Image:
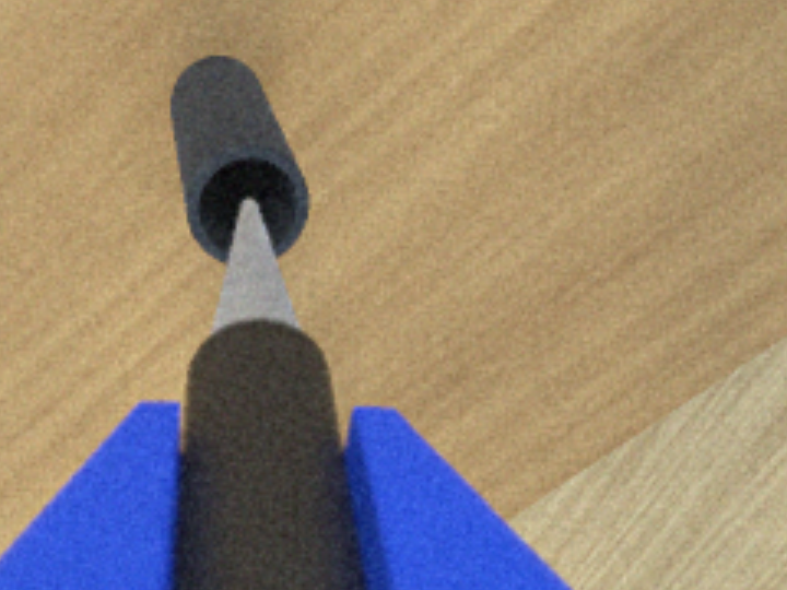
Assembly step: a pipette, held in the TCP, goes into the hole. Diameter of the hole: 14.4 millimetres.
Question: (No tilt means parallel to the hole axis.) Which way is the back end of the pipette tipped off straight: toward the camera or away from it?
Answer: The back end is tipped toward the camera.
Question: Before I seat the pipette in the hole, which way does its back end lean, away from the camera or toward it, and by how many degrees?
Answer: Toward the camera, by 2 degrees.
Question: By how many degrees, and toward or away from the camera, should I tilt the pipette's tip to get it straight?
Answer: 2 degrees, toward the camera.
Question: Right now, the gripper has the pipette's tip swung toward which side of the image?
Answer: Right
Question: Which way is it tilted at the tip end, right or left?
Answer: right
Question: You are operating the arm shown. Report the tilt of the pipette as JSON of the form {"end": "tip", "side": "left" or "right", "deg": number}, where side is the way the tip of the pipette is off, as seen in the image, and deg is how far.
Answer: {"end": "tip", "side": "right", "deg": 5}
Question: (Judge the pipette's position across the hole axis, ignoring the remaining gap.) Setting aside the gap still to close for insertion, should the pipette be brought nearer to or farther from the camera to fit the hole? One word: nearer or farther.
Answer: farther
